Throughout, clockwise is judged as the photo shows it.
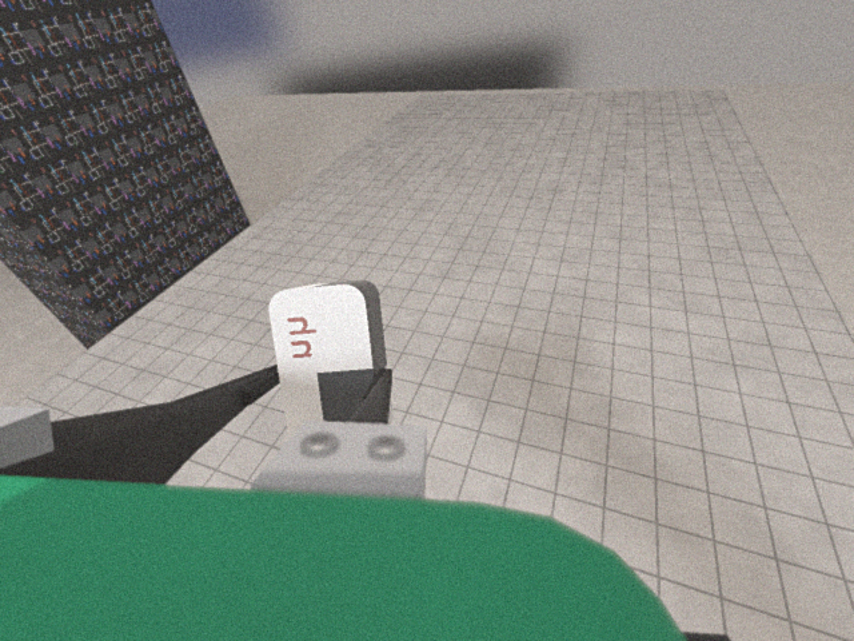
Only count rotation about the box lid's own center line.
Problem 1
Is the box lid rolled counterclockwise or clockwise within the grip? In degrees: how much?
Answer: 7.0° counterclockwise
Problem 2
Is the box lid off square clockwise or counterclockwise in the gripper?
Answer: counterclockwise
